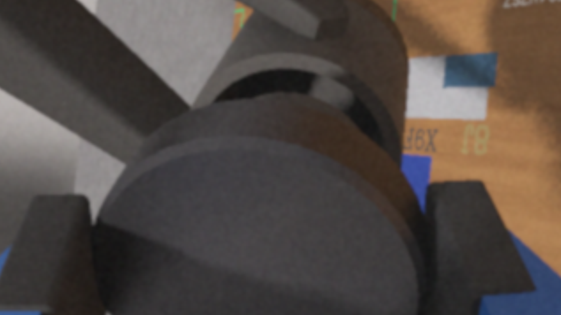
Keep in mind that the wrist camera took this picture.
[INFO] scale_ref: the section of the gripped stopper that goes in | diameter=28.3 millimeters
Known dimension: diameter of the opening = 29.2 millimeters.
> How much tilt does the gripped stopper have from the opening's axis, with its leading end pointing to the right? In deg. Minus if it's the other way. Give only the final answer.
-1

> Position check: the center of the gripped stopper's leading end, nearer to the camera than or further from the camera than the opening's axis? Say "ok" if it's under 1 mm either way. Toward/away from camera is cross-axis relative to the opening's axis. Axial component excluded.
nearer

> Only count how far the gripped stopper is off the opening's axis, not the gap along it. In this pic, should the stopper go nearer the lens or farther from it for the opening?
Farther
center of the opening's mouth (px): (290, 157)
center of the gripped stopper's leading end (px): (290, 167)
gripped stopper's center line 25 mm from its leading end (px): (258, 273)
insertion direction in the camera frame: [0.20, -0.47, 0.86]
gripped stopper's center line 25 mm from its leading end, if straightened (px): (255, 271)
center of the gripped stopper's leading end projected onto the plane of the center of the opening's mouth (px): (298, 145)
